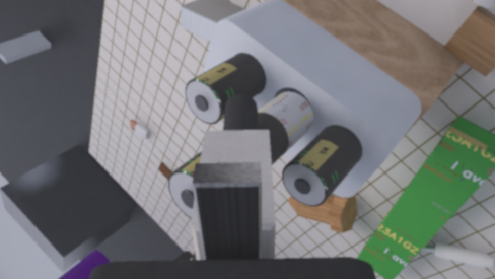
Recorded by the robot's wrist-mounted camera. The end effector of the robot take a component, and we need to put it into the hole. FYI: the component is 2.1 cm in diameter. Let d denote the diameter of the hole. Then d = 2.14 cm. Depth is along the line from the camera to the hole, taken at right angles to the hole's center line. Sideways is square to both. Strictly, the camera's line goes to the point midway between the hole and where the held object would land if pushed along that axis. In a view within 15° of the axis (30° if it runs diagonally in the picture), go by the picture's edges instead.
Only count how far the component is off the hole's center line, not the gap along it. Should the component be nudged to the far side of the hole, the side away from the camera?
Yes
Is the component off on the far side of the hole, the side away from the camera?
No
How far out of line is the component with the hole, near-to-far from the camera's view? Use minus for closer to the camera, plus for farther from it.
-1.4 mm
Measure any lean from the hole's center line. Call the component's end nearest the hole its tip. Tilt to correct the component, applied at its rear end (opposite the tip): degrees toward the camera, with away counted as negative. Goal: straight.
-5°
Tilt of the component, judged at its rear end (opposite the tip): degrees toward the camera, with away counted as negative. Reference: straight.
5°
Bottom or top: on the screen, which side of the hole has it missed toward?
bottom
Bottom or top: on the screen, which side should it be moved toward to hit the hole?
top
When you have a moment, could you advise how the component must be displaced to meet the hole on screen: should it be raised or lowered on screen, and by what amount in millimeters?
Raised, 1.8 mm
